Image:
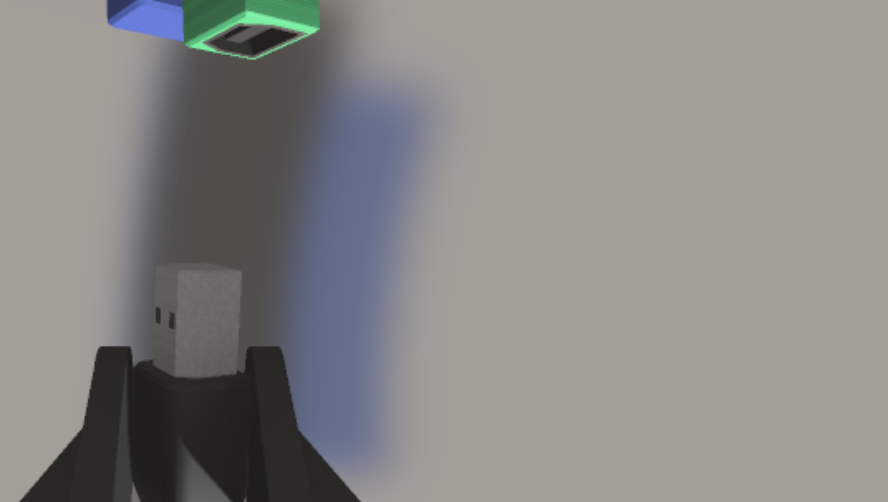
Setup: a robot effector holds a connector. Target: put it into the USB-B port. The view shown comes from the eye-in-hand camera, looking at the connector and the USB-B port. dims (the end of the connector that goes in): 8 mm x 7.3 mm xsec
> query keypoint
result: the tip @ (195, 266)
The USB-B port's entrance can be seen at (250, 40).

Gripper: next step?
Tilt the connector's back end 5° right and 7° to the near side, pivoting on its tip. Turn it 7° clockwise, as seen from its back end. Shift the connector 7 mm right and 1 mm to the far side. Then push it straight in.
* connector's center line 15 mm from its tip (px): (190, 394)
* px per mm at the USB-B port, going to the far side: 3.1
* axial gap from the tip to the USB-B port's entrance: 25 mm
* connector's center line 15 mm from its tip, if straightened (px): (200, 398)
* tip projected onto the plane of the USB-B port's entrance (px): (187, 41)
